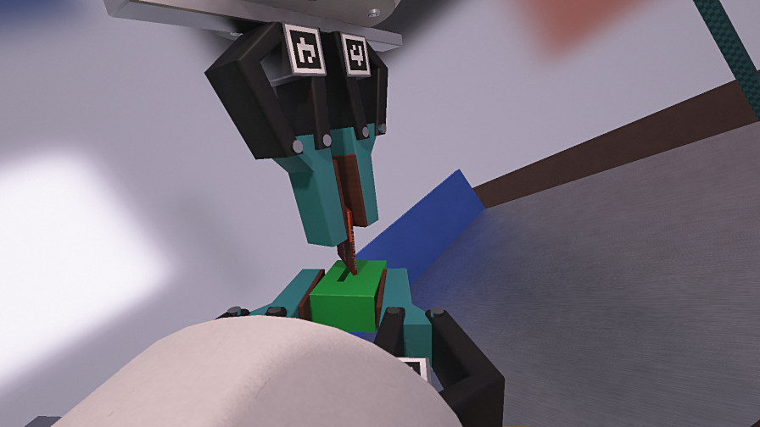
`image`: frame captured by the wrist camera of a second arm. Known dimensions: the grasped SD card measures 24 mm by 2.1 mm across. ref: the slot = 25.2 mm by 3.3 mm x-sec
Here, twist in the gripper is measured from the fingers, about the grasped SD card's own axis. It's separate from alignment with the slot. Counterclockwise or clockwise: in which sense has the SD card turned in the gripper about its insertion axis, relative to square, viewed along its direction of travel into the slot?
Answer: Clockwise
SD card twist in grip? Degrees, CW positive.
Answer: +32°
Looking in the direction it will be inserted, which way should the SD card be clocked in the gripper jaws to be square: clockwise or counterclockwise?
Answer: Counterclockwise
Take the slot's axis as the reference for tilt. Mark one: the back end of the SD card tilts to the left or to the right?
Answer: left
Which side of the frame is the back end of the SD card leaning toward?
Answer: Left
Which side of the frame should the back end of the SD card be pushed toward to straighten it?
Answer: Right
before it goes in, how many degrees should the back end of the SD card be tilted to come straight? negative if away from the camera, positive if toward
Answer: -10°
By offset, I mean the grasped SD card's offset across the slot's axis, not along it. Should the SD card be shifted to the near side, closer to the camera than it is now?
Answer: Yes
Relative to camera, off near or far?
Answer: Far
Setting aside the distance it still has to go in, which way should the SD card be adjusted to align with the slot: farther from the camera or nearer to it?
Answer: Nearer
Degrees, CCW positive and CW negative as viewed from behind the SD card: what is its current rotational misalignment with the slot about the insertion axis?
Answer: 32°
